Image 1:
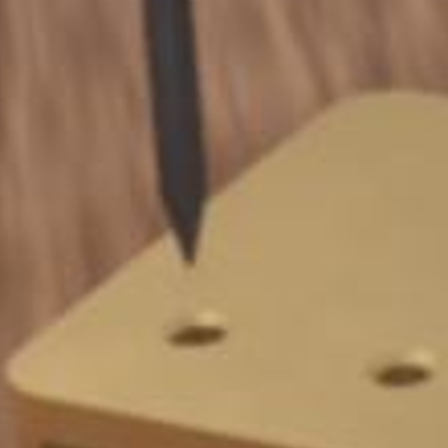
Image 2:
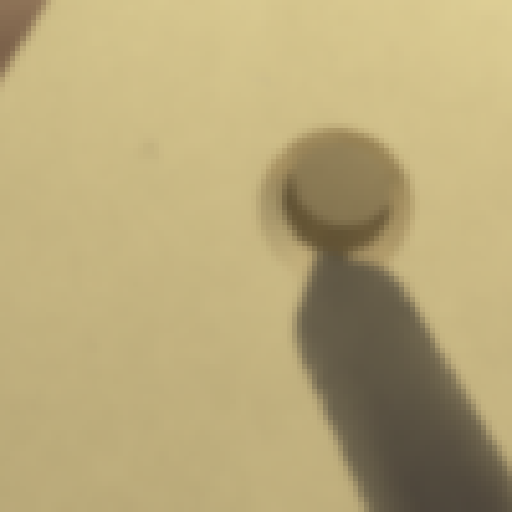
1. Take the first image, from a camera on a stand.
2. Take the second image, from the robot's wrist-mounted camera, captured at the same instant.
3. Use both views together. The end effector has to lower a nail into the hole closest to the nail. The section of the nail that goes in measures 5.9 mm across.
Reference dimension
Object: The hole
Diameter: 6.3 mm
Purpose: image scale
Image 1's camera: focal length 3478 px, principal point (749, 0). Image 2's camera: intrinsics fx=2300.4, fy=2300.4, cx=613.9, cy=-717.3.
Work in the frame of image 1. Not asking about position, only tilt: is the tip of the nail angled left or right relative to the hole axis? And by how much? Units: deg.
1 deg left
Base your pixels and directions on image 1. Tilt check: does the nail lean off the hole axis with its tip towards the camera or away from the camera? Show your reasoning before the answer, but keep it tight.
If it were straight, the nail would be seen about 63° from end-on
It's seen about 80° from end-on
Its rear end leans 80 - 63 = 17° away from the camera, so its tip points towards the camera
So: Towards
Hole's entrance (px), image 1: (197, 328)
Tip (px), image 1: (190, 265)
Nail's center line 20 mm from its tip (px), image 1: (174, 94)
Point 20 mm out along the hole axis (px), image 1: (179, 173)
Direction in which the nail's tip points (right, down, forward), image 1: [0.07, 0.99, 0.11]
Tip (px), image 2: (321, 259)
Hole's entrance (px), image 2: (335, 206)
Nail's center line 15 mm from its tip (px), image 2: (378, 373)
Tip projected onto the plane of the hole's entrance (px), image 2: (337, 206)
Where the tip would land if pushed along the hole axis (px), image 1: (197, 328)
